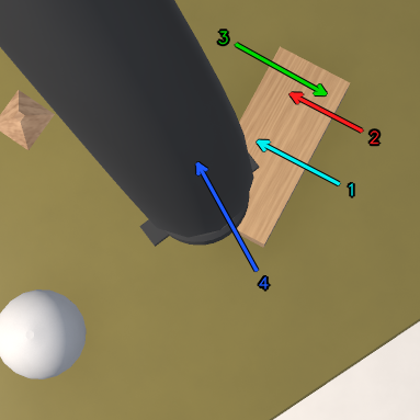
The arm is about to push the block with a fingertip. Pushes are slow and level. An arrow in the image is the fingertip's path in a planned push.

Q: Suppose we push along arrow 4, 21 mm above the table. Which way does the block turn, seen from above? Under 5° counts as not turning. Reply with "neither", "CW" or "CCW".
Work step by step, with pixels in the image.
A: The push goes from (256, 269) to (198, 164).
In the image, it goes mostly up.
The center of mass is at (271, 148).
The push's line passes left of the center of mass.
Pushing up, left of the center of mass, turns it clockwise.
Answer: CW
